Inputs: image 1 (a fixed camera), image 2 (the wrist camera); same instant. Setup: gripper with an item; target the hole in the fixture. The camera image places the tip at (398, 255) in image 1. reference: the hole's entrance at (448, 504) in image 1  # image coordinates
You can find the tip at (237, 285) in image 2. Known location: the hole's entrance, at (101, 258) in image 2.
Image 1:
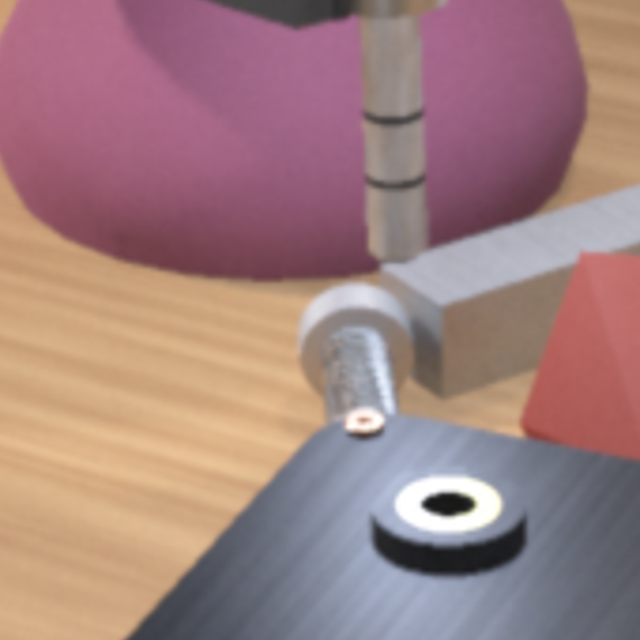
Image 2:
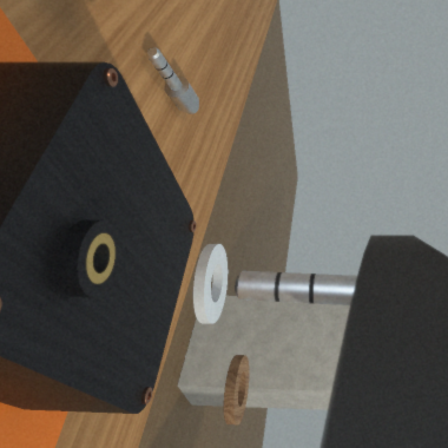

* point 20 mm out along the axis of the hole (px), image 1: (447, 345)
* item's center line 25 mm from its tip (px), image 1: (390, 40)
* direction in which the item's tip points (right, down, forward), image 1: [0.07, 0.91, 0.41]
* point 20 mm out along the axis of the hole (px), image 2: (187, 260)
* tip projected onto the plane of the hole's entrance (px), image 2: (100, 281)
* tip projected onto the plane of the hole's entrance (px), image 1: (401, 509)
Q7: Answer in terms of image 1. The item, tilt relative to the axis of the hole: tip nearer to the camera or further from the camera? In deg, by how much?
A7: nearer, 1.9°
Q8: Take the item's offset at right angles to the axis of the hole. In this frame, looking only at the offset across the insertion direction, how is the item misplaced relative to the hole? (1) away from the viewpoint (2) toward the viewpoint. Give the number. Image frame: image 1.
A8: 2
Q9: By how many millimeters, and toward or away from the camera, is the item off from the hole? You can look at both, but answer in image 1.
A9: 1 mm toward the camera.
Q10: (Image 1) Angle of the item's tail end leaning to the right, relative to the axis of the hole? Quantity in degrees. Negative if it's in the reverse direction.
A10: -1.2
